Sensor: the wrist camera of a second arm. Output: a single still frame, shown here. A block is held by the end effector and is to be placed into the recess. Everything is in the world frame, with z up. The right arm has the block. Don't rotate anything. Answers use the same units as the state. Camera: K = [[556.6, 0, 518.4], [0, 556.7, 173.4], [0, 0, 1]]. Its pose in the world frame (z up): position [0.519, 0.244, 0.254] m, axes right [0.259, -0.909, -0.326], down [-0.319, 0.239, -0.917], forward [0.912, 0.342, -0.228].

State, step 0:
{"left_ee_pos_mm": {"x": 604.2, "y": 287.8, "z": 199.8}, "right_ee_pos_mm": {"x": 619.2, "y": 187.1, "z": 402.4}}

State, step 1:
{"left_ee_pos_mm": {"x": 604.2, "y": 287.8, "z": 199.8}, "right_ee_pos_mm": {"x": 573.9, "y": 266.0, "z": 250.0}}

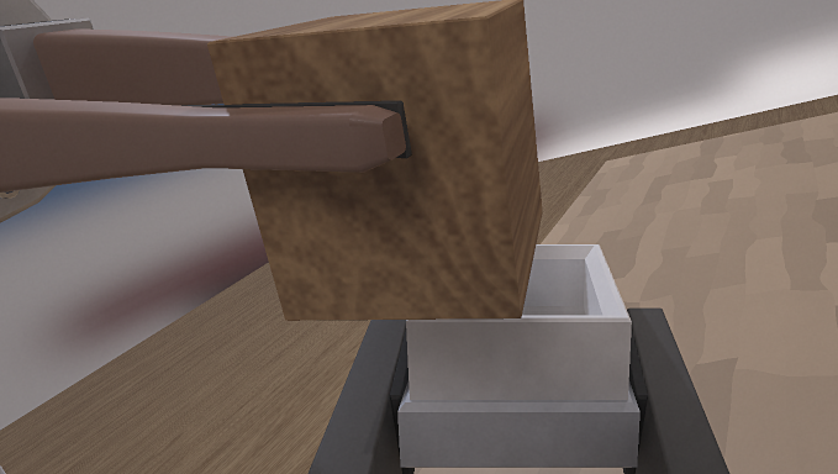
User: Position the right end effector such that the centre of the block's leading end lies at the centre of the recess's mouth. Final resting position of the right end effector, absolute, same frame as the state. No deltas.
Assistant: {"x": 599.2, "y": 267.3, "z": 234.1}
